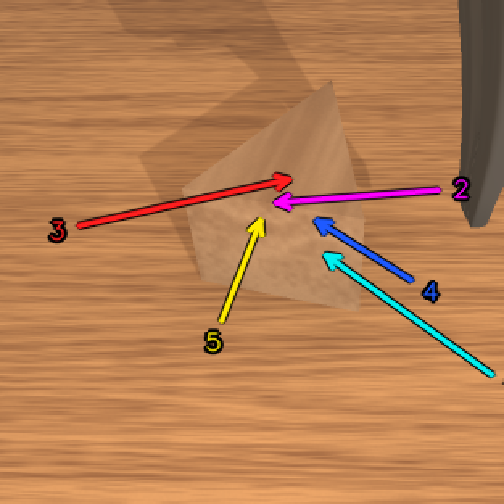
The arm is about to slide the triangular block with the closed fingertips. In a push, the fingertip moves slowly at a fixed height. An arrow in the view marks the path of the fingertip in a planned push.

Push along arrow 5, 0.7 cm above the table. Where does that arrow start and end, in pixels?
From (221, 320) to (260, 220)

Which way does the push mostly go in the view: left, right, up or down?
up

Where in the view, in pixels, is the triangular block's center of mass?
(296, 204)

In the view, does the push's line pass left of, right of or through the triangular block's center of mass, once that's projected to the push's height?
Left of it

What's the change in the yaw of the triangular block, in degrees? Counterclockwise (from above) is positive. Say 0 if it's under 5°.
-46
